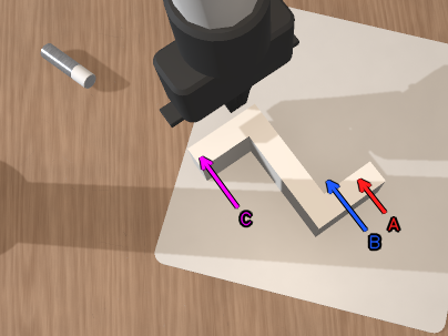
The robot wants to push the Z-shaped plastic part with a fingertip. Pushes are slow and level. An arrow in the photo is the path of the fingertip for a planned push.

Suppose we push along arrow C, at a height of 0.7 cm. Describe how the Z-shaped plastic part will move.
It slides, and turns clockwise by about 10° (seen from above).
